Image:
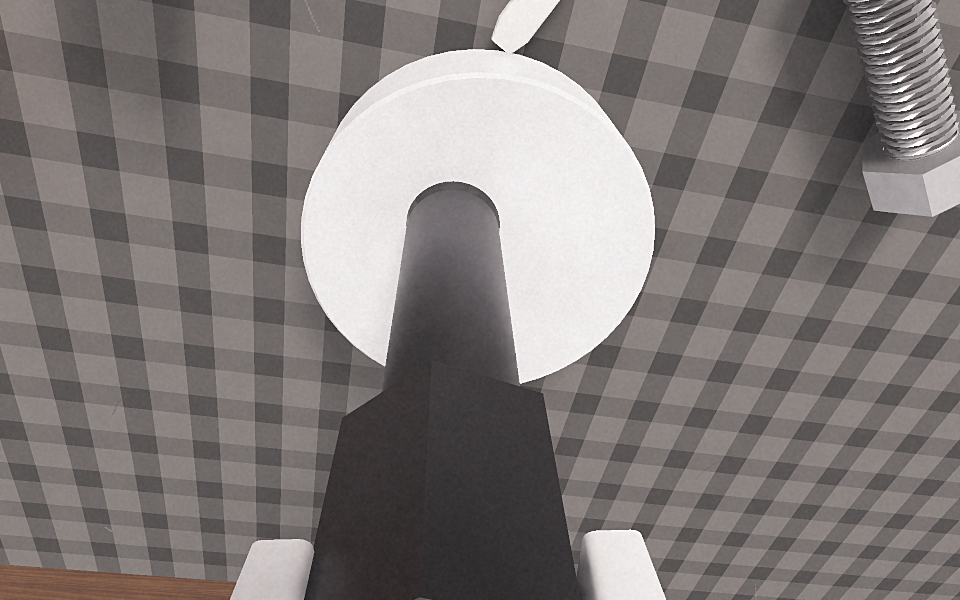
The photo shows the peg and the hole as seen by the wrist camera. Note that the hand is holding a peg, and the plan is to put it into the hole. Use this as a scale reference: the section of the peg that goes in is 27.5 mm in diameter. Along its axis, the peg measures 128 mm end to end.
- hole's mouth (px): (453, 225)
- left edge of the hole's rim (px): (406, 225)
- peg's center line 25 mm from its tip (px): (452, 272)
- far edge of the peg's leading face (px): (452, 265)
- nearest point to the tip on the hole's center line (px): (453, 227)
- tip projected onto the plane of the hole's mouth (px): (452, 229)
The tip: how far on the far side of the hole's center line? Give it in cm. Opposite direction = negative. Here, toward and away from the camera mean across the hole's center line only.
+0.1
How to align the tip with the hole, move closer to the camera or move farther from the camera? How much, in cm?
0.1 cm closer
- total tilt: 0.0°
